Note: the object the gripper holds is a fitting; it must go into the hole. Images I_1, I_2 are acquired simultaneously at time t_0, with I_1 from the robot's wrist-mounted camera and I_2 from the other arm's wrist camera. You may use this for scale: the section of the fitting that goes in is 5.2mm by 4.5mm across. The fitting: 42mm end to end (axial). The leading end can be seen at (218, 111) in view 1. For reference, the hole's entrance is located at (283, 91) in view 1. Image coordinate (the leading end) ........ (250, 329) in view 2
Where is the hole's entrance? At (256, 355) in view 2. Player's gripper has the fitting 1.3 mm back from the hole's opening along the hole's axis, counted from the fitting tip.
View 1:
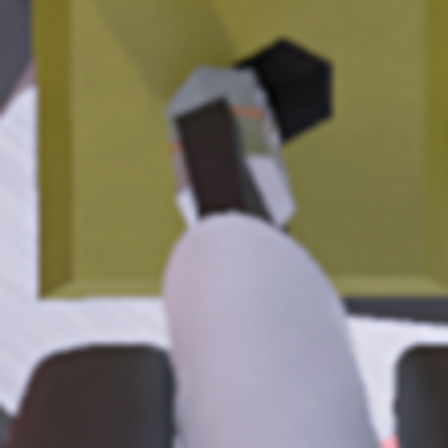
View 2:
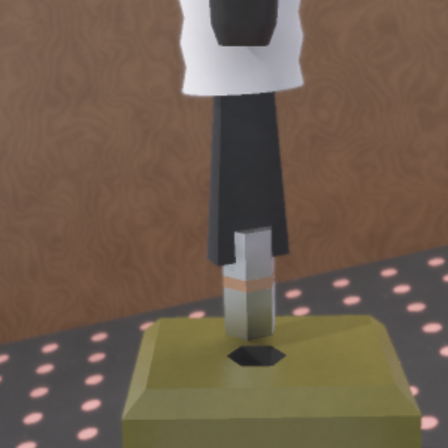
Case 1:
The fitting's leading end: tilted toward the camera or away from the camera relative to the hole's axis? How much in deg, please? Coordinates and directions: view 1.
Toward, 1°
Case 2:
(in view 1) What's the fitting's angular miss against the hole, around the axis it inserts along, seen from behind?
23 degrees counterclockwise
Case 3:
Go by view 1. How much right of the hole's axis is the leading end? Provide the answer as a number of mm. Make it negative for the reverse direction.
-3.2
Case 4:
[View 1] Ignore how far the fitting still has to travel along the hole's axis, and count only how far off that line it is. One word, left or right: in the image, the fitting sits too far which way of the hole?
left
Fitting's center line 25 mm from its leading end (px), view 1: (266, 364)
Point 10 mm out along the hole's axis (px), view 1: (295, 172)
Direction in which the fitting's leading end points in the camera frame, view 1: [-0.07, -0.19, 0.98]
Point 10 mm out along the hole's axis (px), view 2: (255, 251)
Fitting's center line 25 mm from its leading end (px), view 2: (243, 67)
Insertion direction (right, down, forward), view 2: [0.01, 0.97, 0.24]
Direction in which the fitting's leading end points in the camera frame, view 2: [0.03, 0.96, 0.28]
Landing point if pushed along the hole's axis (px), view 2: (250, 342)
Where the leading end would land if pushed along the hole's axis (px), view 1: (218, 101)
